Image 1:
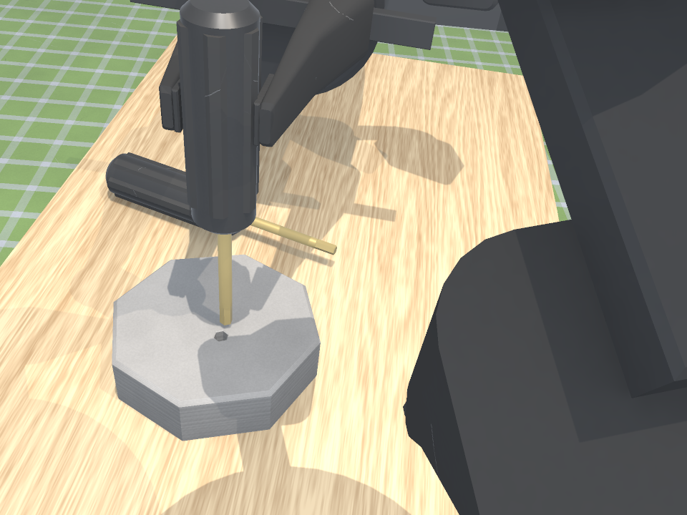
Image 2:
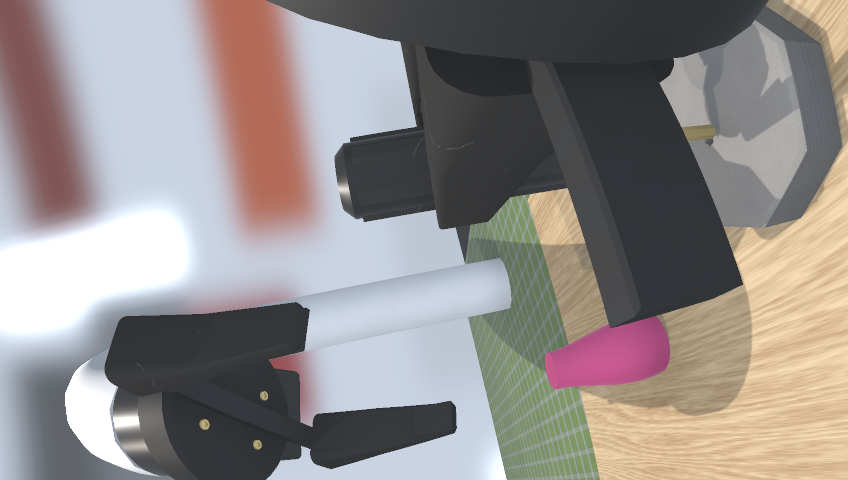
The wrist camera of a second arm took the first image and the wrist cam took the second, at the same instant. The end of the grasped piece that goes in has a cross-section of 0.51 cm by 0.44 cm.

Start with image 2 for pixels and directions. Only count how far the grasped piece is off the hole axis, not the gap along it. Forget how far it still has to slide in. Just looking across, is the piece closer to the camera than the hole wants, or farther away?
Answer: closer

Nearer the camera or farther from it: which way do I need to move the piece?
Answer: Farther from it.
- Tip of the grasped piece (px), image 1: (226, 321)
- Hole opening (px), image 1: (221, 335)
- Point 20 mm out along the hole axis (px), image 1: (220, 299)
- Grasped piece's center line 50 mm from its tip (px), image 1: (224, 223)
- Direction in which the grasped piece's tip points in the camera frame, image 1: [-0.10, 0.75, 0.66]
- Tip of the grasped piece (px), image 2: (712, 131)
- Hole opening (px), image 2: (708, 138)
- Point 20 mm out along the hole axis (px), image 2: (666, 143)
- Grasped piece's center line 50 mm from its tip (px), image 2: (593, 144)
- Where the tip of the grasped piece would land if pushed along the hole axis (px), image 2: (716, 131)
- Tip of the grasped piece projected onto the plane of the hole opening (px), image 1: (226, 325)
